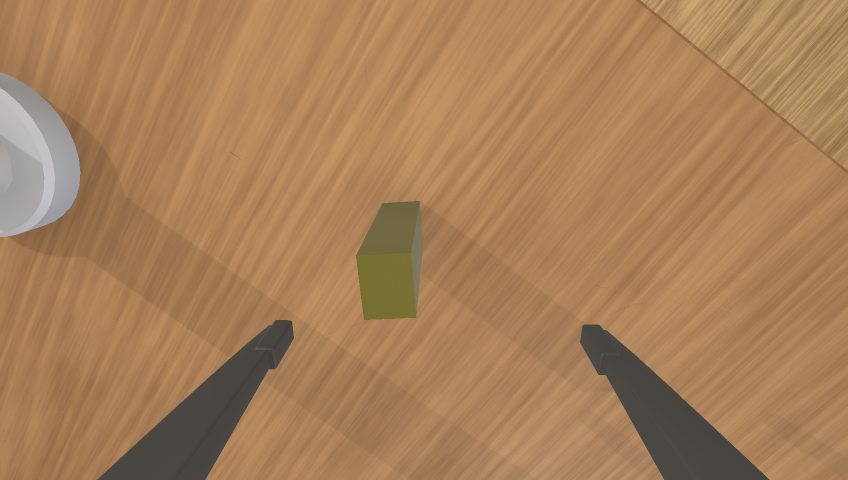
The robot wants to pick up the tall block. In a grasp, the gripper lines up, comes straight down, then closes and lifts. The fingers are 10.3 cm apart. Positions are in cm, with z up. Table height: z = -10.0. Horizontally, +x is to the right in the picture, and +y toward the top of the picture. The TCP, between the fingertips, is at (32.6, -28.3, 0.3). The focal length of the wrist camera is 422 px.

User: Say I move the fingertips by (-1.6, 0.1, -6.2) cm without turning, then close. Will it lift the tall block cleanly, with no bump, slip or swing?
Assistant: Yes.
